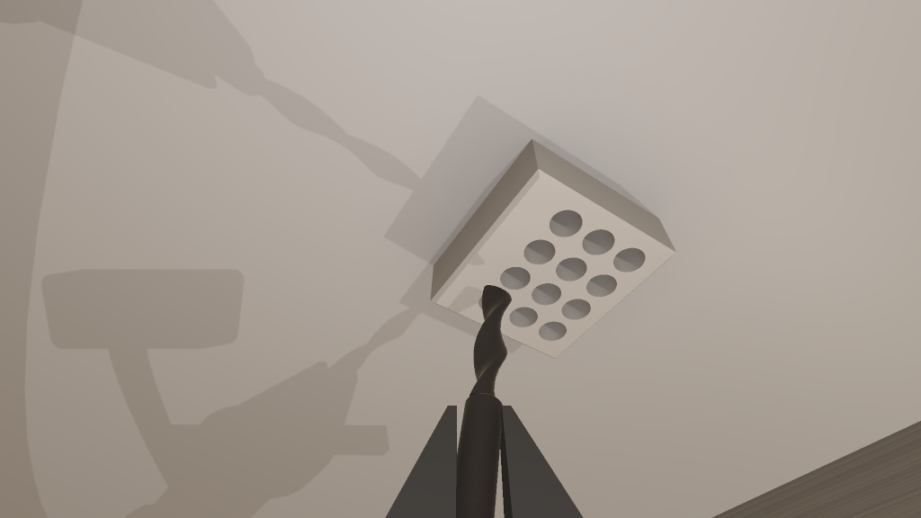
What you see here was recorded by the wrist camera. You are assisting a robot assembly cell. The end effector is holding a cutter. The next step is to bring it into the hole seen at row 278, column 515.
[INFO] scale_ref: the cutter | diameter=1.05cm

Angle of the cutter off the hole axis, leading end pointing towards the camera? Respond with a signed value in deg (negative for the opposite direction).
-4.8
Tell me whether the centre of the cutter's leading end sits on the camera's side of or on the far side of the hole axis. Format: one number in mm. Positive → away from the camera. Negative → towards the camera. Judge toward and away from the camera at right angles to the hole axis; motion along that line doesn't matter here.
-2.8
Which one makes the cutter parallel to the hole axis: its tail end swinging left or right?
Right
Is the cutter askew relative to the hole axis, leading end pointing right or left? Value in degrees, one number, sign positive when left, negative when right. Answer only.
-6.2
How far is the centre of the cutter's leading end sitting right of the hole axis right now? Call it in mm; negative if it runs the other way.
-6.8
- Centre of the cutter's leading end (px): [497, 292]
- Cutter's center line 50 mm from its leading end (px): [484, 403]
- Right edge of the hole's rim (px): [530, 277]
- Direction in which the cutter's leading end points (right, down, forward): [0.13, -0.56, 0.82]
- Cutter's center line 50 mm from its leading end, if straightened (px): [504, 412]
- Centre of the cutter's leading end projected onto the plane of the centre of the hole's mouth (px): [496, 274]
